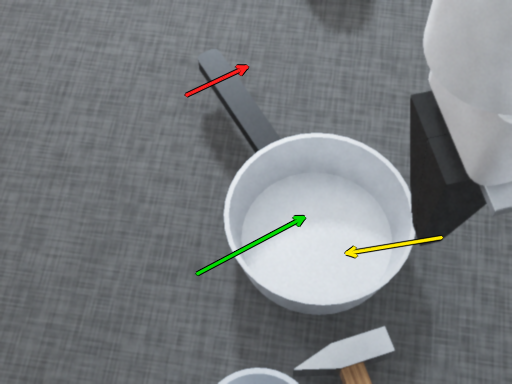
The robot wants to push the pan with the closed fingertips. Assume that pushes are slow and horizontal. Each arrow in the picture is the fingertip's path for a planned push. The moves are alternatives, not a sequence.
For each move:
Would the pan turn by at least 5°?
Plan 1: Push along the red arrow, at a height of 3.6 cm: Yes.
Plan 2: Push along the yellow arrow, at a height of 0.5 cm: Yes.
